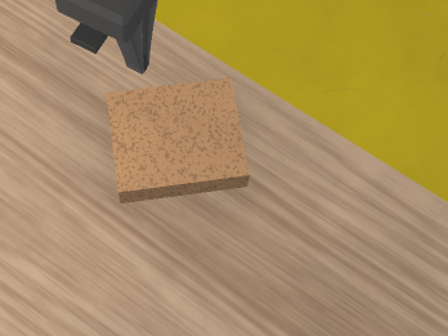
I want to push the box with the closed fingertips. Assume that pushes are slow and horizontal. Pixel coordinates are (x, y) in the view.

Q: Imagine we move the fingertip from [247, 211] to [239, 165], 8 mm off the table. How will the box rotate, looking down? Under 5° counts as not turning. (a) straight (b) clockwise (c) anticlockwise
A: c
